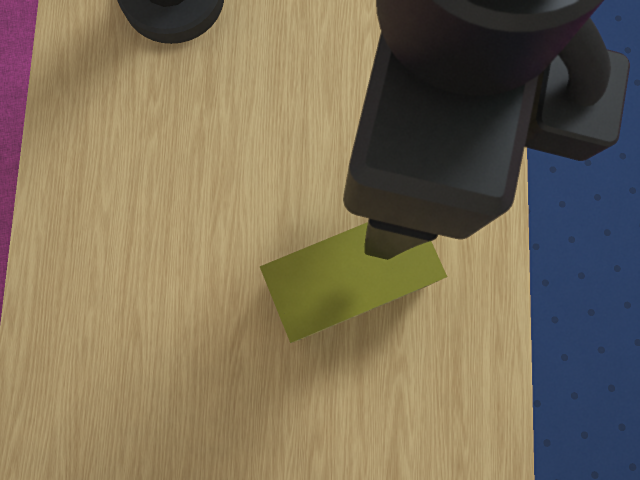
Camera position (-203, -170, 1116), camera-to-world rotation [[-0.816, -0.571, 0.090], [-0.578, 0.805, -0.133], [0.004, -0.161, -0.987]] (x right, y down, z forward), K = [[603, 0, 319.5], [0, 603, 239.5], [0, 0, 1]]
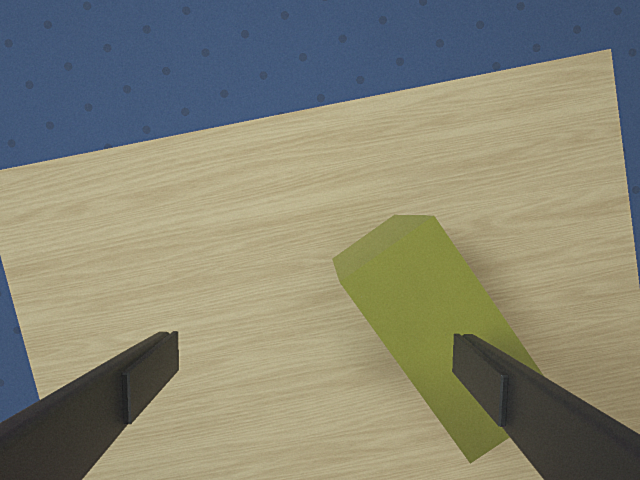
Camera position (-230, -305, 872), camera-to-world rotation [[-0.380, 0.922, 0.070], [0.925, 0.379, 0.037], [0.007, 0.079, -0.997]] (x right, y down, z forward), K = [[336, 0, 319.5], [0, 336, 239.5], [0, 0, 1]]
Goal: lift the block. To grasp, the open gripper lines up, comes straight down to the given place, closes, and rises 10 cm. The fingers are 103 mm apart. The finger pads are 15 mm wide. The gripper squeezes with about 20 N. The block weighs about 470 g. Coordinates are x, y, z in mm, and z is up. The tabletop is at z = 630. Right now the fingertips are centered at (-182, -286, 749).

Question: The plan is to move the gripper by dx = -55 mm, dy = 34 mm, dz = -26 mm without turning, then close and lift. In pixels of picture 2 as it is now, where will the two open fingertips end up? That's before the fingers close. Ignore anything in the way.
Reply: (318, 244) and (548, 246)

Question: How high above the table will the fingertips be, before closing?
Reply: 93 mm

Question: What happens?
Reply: The fingers miss it, and close on air.

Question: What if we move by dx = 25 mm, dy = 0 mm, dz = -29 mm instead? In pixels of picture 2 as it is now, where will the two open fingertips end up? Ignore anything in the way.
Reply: (185, 373) and (405, 375)

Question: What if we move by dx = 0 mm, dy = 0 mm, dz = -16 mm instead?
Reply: (194, 335) and (437, 337)

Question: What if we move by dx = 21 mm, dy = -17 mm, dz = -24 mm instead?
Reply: (149, 356) and (378, 358)
